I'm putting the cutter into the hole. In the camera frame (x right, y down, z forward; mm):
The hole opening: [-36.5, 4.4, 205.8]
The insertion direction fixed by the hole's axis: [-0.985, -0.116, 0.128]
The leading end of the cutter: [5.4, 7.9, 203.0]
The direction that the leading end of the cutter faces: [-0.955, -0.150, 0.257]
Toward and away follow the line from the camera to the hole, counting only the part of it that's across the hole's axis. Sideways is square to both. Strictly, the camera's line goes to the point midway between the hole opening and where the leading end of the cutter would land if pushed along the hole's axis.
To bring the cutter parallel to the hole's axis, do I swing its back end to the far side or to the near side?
Far side
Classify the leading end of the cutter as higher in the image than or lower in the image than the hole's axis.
Higher
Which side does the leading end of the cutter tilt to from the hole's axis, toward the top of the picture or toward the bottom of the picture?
Up
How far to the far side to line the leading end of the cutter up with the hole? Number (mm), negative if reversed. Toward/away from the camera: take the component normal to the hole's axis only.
-3
